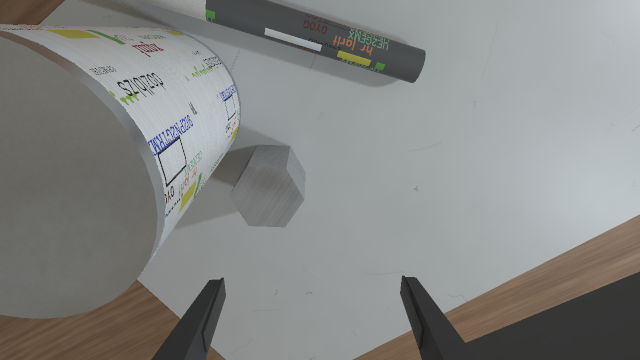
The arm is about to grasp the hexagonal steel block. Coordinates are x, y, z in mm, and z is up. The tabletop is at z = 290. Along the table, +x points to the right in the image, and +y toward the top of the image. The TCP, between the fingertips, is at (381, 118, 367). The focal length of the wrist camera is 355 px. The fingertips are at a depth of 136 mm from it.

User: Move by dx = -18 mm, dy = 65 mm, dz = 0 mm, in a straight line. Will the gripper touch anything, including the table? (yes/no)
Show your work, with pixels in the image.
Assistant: Path of the gripper's tip: (313, 285) to (255, 117)
Height above the table: 77 mm to 77 mm
After 21 mm, a finger hits the can at (131, 284).
Answer: yes
